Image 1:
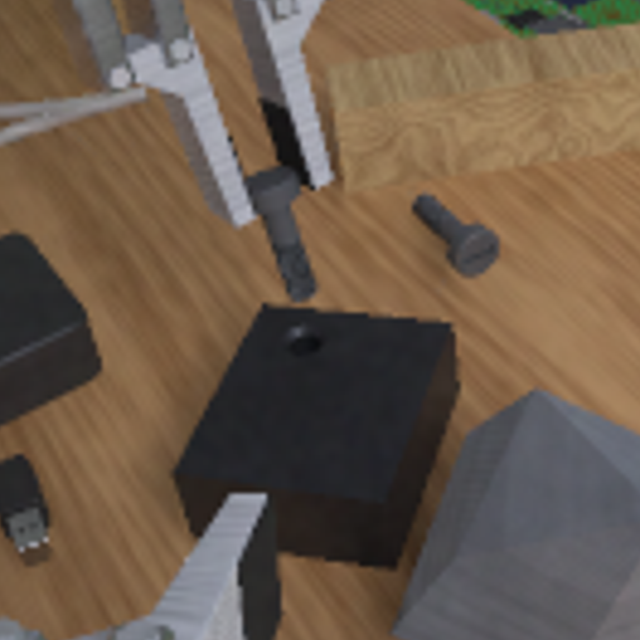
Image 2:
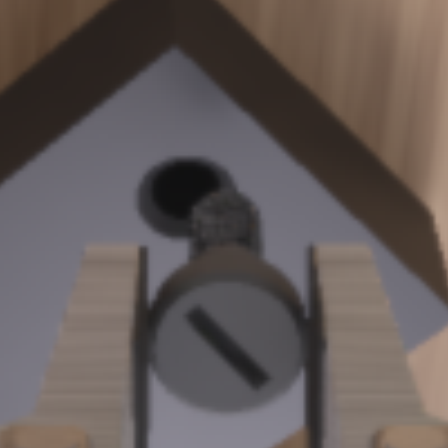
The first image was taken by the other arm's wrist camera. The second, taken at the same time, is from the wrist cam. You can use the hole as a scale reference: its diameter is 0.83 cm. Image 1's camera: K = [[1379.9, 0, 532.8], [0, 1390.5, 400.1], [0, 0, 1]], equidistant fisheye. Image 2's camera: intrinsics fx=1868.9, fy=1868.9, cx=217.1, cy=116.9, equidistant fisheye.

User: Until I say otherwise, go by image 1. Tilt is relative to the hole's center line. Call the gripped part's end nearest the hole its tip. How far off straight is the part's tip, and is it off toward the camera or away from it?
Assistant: 11°, toward the camera
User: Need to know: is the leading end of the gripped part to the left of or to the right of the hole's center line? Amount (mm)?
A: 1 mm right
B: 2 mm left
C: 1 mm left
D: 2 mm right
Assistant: D
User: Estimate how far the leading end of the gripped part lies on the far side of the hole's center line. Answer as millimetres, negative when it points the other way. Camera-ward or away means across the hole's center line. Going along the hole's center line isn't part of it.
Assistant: 5
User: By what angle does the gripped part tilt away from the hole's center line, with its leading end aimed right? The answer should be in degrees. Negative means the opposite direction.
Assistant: 8
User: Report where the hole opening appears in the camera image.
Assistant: [303, 340]
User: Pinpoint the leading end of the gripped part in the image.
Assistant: [304, 294]
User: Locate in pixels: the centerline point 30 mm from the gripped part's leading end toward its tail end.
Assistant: [268, 188]
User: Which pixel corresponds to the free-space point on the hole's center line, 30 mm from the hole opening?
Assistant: [285, 243]
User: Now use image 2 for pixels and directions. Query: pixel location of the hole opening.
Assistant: [187, 198]
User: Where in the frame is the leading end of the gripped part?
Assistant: [226, 222]
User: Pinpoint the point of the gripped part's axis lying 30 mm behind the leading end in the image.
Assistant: [227, 337]
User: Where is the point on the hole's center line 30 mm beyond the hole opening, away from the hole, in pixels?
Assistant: [197, 362]
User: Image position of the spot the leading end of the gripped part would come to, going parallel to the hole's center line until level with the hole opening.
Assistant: [221, 171]
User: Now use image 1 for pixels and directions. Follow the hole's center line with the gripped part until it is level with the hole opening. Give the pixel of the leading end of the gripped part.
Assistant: [309, 326]
